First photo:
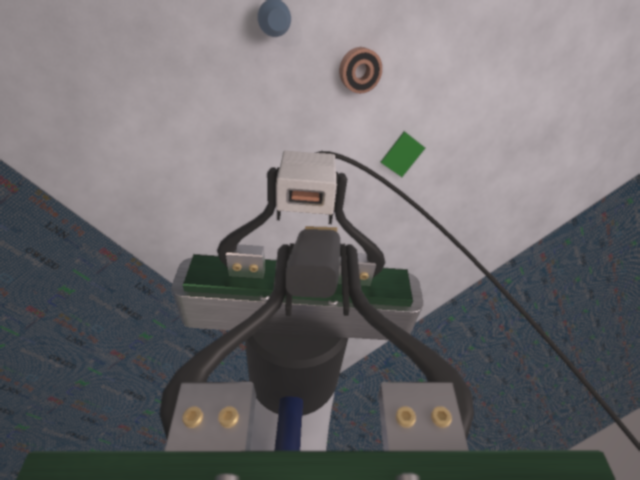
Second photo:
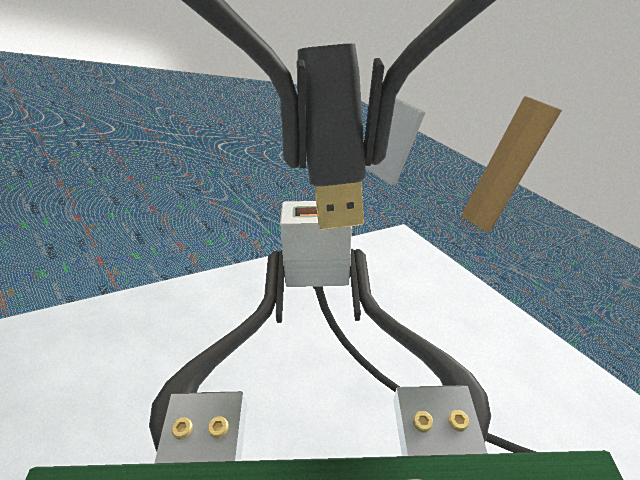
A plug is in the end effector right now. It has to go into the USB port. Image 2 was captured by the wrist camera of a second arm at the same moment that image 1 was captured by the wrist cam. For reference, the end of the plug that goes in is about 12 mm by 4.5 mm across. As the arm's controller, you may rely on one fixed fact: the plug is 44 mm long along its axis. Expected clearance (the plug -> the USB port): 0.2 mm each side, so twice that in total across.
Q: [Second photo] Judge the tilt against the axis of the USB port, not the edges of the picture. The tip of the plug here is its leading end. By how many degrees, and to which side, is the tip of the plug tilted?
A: 5.1° to the right

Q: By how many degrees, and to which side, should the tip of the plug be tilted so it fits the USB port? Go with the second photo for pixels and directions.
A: 5.1° to the left

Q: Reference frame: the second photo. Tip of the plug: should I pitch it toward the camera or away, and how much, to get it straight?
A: Away, 16.7°

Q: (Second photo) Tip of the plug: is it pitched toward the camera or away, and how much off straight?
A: Toward, 16.7°

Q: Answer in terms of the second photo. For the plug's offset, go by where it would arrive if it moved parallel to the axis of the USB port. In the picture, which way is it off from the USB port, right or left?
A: right

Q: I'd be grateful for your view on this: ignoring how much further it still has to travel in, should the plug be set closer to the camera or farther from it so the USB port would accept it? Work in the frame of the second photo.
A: farther

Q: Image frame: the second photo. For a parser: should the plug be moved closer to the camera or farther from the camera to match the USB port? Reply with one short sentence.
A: It should be moved farther from the camera.
